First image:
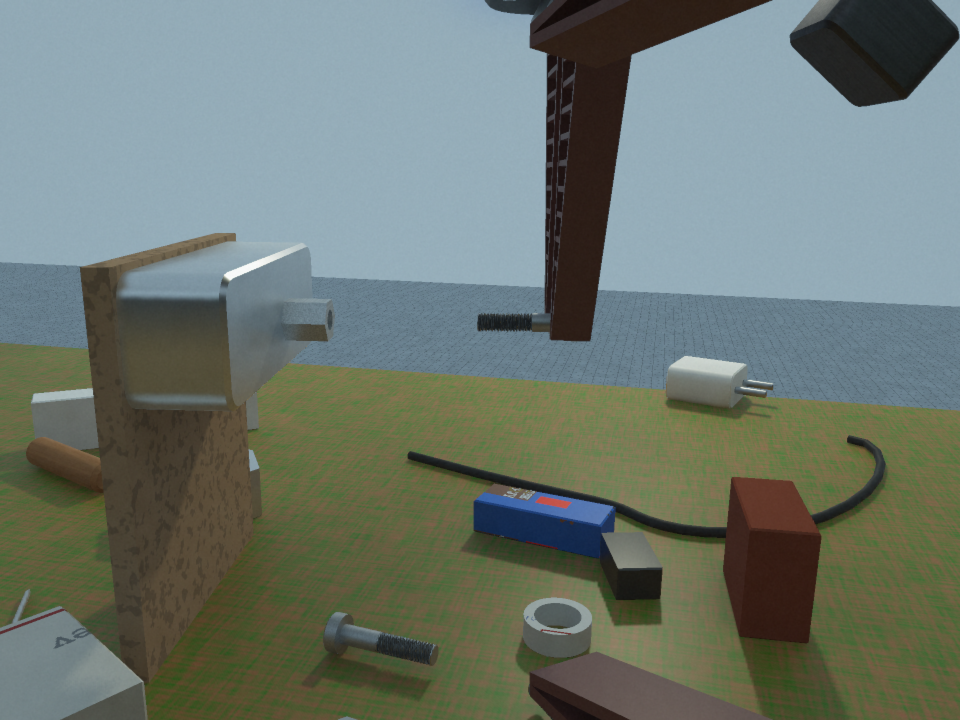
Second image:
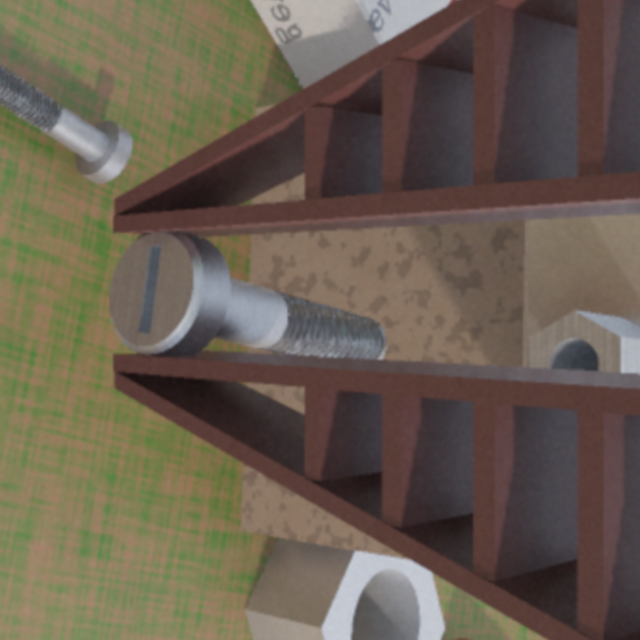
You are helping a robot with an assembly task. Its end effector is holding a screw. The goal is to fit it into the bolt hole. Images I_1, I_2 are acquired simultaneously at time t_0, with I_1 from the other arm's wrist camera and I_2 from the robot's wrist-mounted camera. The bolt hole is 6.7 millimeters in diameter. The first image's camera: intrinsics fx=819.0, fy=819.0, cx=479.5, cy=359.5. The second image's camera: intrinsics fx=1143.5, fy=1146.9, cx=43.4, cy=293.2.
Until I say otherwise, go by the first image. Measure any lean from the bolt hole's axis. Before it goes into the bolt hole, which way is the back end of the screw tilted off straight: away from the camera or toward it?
The back end is tilted 6° toward the camera.
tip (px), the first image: [478, 322]
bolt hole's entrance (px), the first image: [330, 320]
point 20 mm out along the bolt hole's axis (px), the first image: [393, 321]
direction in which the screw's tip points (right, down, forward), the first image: [-0.99, -0.01, 0.14]
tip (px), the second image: [363, 344]
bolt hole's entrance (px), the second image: [573, 363]
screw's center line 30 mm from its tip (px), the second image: [172, 294]
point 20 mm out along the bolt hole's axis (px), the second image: [493, 355]
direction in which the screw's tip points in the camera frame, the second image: [0.75, 0.18, 0.64]
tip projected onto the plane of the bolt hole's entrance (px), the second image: [575, 364]
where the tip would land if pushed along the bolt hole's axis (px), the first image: [330, 319]
